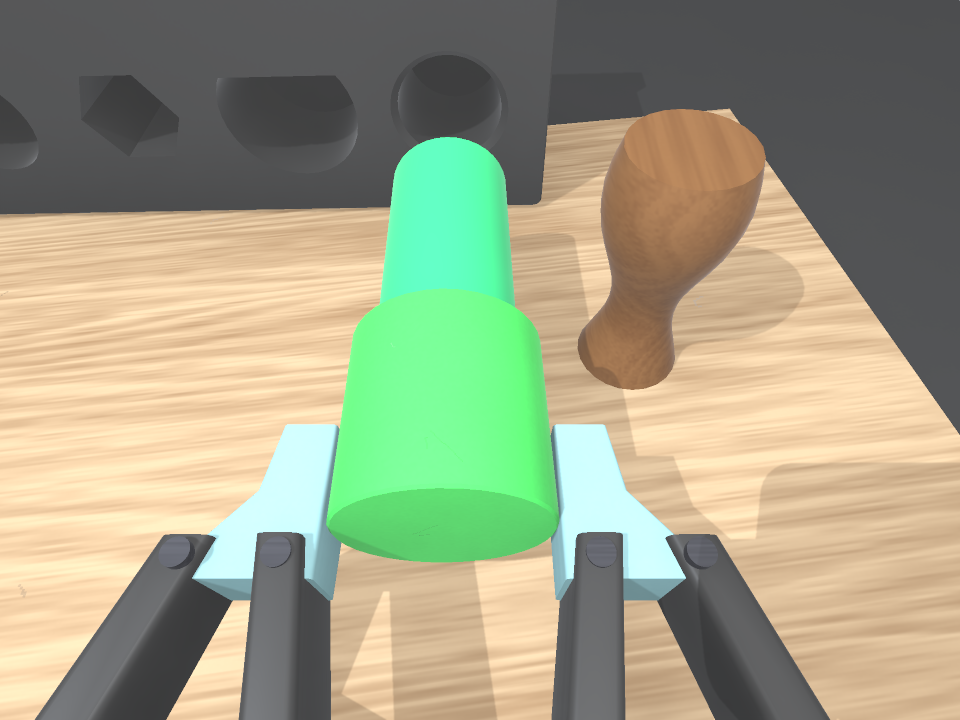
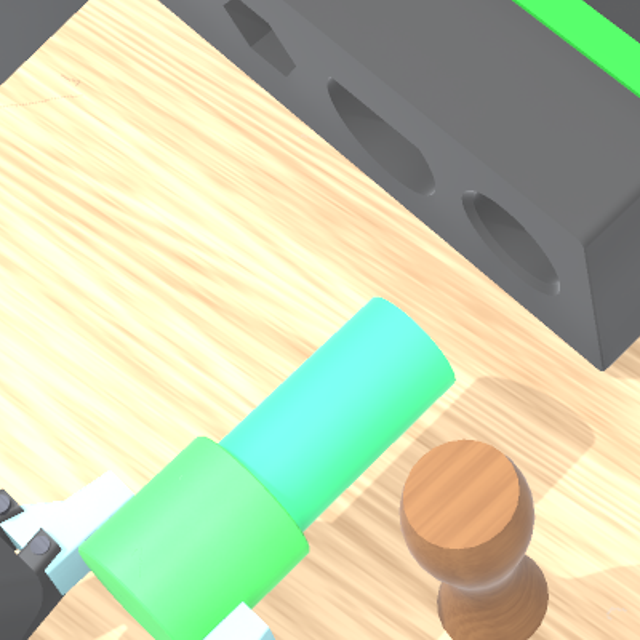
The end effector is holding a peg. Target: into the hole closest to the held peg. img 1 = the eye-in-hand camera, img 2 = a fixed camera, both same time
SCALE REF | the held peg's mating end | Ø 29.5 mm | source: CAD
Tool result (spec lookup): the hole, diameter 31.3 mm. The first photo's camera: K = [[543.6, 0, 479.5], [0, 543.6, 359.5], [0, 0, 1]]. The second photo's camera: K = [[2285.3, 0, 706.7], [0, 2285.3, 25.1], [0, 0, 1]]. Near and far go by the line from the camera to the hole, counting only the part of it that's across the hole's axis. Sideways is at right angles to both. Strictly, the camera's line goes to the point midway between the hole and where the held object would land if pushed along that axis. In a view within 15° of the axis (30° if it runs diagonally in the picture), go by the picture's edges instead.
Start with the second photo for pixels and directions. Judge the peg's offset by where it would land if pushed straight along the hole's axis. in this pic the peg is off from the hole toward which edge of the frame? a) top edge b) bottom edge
b
